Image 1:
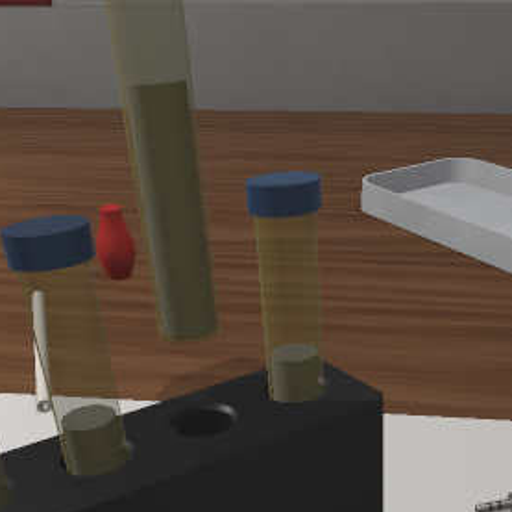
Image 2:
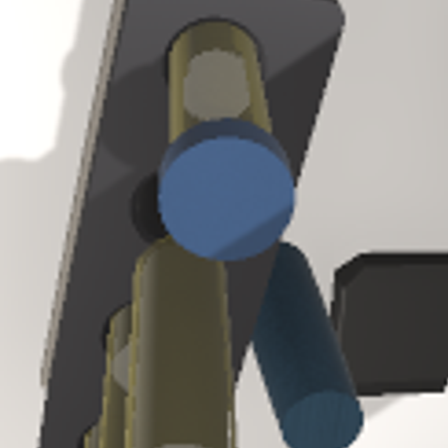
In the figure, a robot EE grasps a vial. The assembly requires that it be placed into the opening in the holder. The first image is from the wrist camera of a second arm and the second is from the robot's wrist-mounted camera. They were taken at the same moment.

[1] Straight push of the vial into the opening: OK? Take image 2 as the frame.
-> Yes. It's lined up and straight, so guide it straight in.
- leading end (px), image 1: (191, 333)
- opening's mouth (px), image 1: (203, 419)
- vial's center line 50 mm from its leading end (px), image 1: (162, 129)
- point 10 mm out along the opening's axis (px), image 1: (198, 387)
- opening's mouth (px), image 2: (178, 210)
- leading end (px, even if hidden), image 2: (180, 272)
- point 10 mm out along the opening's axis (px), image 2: (178, 232)
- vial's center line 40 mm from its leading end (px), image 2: (180, 400)
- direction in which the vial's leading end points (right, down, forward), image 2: [0.01, -0.60, 0.80]
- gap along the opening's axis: 25.9 mm
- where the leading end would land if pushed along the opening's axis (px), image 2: (179, 210)
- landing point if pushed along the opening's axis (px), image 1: (203, 420)
